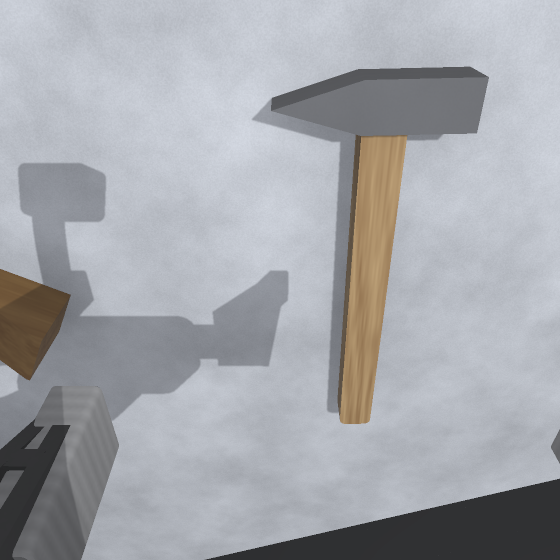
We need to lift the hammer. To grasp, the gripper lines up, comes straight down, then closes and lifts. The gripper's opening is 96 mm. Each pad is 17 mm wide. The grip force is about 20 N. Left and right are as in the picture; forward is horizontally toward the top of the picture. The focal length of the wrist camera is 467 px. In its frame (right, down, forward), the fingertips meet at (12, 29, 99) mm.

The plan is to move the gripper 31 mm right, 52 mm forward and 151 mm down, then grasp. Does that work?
No

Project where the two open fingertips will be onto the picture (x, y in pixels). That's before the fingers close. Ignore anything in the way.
(269, 43) and (500, 42)

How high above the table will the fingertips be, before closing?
5 mm

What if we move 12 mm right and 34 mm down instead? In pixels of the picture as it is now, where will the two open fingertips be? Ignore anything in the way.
(193, 317) and (546, 317)
